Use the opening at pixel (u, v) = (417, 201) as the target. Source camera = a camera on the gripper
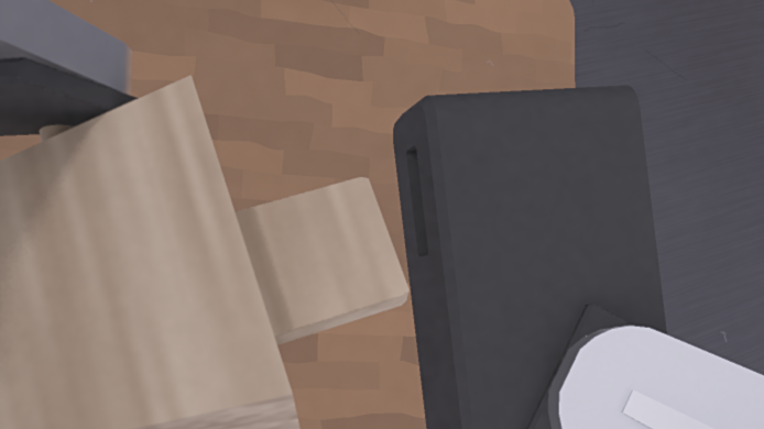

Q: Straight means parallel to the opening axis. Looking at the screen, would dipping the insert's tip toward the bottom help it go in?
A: Yes
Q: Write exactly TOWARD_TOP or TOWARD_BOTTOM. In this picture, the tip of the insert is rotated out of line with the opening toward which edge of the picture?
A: TOWARD_TOP
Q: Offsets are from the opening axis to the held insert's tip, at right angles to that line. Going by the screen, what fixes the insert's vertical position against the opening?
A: Bring it higher
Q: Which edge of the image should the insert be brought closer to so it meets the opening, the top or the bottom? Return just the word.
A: top
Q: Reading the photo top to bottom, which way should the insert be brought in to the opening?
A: Toward the top
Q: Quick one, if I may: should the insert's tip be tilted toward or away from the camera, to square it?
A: Away
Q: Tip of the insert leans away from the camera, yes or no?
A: No
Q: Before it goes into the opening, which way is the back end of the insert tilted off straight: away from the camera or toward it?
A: The back end is tilted 4° away from the camera.
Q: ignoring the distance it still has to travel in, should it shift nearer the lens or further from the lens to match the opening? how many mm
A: further from the lens, 27.0 mm
